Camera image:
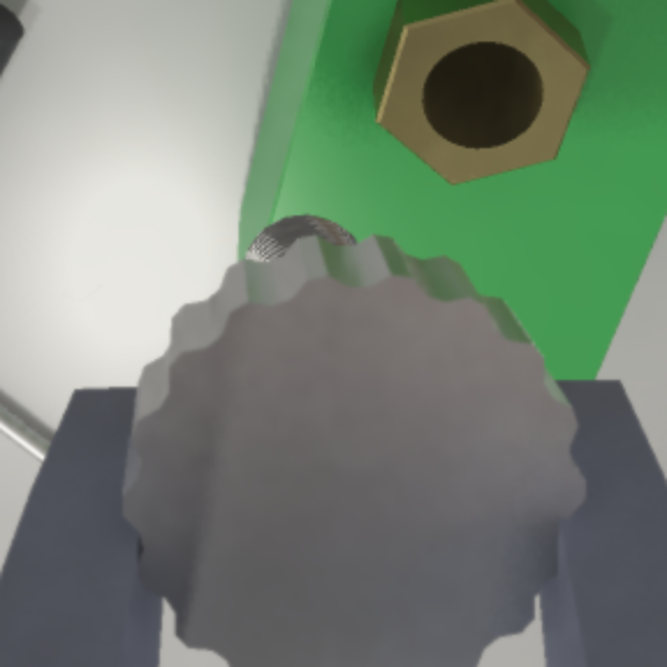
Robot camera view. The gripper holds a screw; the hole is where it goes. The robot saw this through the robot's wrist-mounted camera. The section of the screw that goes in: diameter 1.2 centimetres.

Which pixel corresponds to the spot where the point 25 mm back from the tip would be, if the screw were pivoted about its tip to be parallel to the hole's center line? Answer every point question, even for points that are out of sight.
(305, 451)
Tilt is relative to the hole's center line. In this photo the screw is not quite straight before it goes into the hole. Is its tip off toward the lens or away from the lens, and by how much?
Away from the lens, 20°
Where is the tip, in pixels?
(303, 273)
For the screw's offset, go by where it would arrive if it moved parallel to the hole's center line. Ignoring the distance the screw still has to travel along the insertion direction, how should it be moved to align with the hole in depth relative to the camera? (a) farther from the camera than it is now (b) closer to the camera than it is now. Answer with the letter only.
b
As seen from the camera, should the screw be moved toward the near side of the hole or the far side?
near
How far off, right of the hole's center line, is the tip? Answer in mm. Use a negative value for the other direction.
-19.3
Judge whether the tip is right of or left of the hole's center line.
left
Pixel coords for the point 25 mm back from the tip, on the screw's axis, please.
(323, 354)
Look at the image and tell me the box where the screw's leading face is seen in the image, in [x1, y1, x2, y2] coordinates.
[242, 214, 364, 331]
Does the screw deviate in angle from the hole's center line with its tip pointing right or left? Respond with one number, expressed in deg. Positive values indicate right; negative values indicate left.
-6
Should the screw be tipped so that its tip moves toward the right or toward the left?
Its tip should move toward the right.
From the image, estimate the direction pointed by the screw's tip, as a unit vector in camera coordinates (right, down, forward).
[-0.12, -0.26, 0.96]
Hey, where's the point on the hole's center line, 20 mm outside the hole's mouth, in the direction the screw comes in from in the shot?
(503, 201)
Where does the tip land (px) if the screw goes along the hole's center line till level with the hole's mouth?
(302, 155)
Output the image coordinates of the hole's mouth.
(482, 96)
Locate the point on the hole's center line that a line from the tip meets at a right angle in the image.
(505, 210)
